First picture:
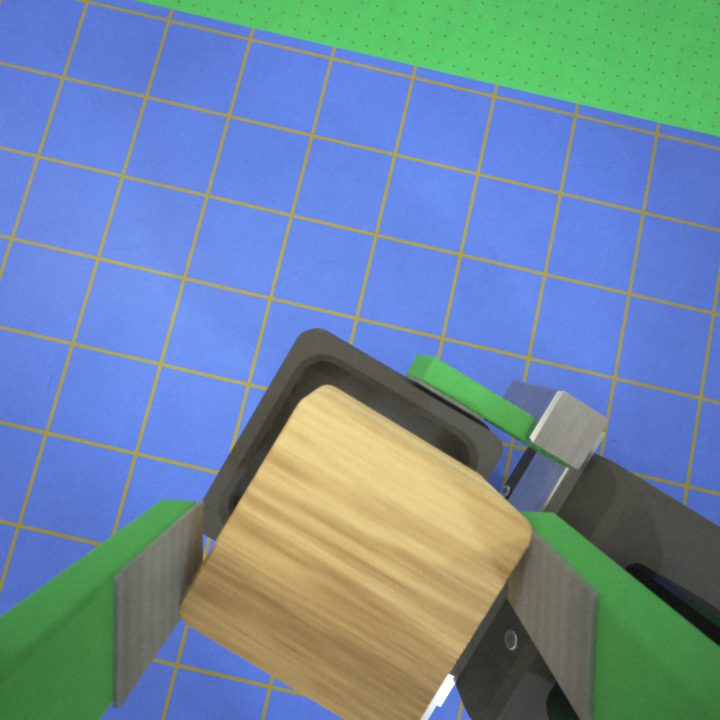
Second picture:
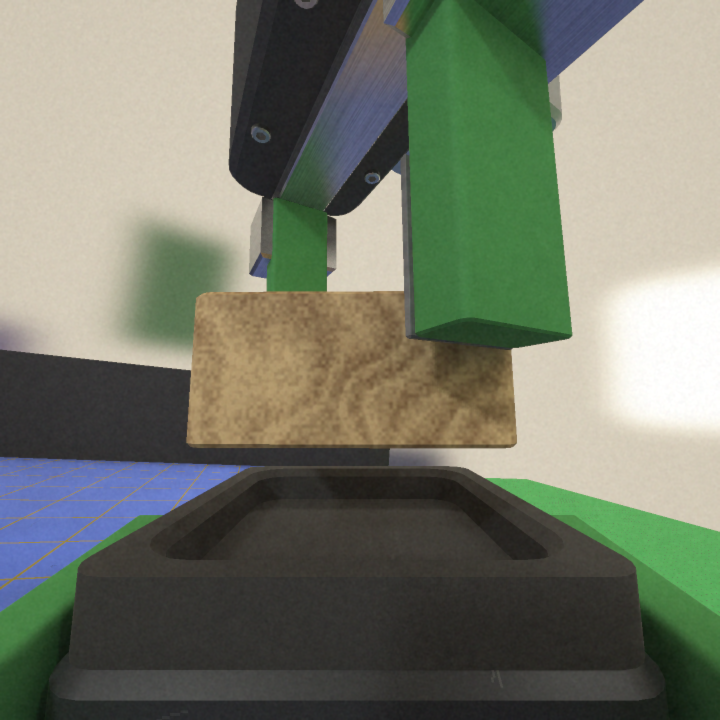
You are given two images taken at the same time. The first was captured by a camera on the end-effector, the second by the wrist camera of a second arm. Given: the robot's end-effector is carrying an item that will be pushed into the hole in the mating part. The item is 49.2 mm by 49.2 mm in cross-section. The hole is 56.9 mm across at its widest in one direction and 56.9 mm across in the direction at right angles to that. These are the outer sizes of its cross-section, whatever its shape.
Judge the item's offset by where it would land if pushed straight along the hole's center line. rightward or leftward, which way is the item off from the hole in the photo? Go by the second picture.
leftward

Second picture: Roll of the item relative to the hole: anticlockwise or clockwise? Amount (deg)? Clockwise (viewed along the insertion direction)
Clockwise, 0.7°

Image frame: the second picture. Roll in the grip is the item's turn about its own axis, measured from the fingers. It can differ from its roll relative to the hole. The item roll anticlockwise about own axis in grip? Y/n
No

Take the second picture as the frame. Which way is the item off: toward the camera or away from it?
Toward the camera, 3.2 mm.

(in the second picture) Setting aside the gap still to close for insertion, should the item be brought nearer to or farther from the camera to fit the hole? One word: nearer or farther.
farther
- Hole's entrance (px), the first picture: (347, 484)
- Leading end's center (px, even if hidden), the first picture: (355, 513)
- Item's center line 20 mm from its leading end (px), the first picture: (354, 563)
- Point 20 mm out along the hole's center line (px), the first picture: (344, 517)
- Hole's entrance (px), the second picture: (356, 494)
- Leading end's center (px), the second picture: (354, 433)
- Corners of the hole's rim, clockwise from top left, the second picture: (142, 552), (264, 469), (449, 469), (571, 552)
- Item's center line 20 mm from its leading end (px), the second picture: (354, 342)
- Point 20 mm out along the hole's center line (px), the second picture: (356, 402)
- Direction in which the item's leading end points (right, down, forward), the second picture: [0.00, 0.99, -0.13]
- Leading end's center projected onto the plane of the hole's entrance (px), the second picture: (353, 499)
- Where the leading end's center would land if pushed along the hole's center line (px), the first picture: (356, 491)

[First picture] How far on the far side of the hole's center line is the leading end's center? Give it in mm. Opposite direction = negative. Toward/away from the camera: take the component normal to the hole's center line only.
2.0

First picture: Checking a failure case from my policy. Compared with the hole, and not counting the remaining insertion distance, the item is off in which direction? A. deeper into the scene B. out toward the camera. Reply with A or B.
A
